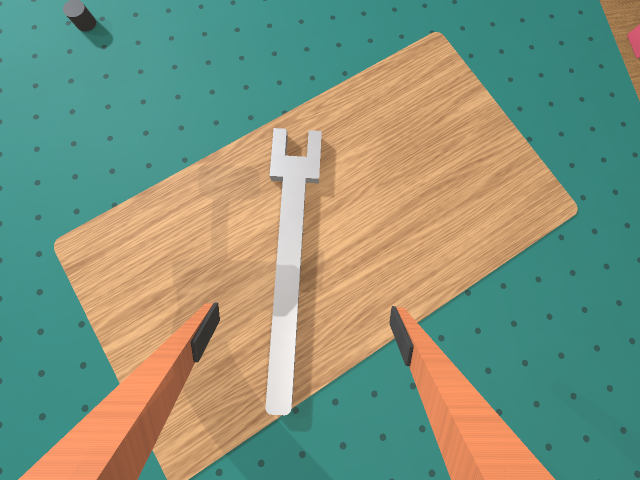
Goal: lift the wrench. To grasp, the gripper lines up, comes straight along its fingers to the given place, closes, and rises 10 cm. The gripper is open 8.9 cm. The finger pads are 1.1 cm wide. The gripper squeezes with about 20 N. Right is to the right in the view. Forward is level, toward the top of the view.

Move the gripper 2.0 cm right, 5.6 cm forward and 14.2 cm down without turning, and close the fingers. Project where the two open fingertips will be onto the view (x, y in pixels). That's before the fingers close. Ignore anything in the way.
(284, 245) and (370, 247)

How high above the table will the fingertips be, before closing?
0.8 cm

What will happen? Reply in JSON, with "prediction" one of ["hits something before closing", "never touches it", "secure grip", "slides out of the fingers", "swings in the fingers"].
{"prediction": "hits something before closing"}

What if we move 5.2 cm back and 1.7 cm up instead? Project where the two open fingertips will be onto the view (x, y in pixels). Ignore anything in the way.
(199, 438) and (405, 440)

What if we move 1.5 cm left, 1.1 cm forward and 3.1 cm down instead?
(211, 289) and (352, 292)
